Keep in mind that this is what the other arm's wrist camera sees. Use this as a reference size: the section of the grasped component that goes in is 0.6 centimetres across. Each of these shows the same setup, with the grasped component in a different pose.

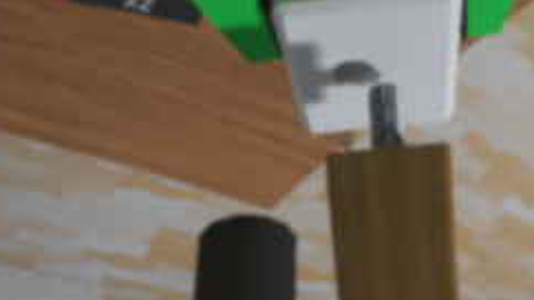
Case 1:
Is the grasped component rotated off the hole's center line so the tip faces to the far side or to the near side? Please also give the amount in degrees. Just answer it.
3 degrees to the far side

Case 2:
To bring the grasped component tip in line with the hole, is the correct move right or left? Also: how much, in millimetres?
5.5 mm left

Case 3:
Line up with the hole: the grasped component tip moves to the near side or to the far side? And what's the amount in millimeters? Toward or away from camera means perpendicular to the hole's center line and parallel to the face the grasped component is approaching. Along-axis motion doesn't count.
1.5 mm to the near side
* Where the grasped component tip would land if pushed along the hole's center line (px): [383, 75]

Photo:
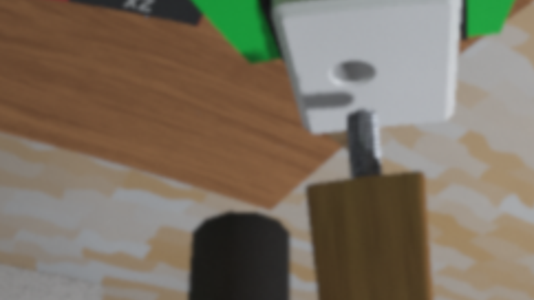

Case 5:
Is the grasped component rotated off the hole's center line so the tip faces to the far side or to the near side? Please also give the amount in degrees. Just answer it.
0 degrees

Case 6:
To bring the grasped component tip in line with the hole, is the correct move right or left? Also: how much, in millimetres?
1.3 mm left

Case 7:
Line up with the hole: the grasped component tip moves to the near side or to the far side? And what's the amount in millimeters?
8.9 mm to the near side
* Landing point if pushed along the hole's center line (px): [360, 98]

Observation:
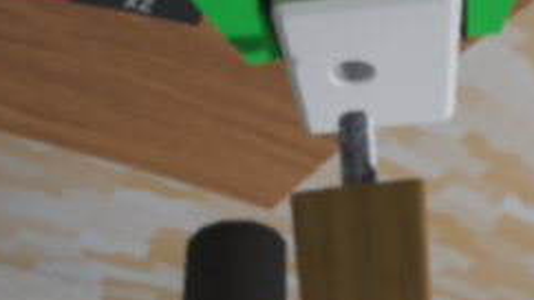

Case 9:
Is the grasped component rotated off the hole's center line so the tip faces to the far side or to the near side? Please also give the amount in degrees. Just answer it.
2 degrees to the far side

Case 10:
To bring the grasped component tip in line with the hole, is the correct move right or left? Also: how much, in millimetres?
0.2 mm left

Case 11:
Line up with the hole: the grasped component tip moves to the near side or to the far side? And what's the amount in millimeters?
4.6 mm to the far side
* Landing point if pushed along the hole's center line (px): [352, 59]

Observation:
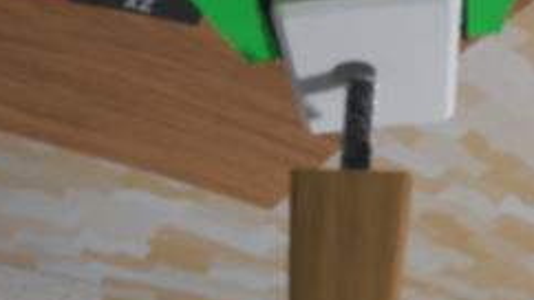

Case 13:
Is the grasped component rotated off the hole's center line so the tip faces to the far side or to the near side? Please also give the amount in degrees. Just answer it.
19 degrees to the near side

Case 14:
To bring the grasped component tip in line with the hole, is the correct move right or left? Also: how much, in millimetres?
1.8 mm left

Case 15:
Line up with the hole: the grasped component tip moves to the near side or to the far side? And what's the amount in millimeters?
0.6 mm to the near side
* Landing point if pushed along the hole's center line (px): [362, 74]

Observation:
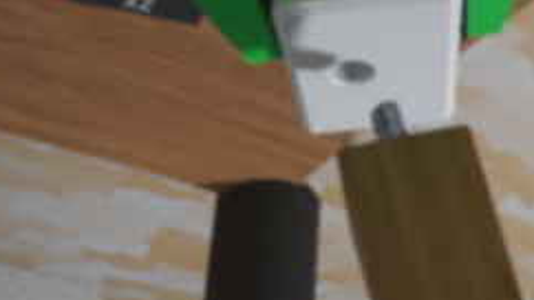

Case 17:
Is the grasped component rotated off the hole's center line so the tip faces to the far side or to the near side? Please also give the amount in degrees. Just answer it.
20 degrees to the far side

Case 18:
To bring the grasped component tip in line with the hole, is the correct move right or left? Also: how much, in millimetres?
5.6 mm left

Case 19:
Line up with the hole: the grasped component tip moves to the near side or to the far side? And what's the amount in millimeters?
3.8 mm to the far side
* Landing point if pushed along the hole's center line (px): [383, 59]
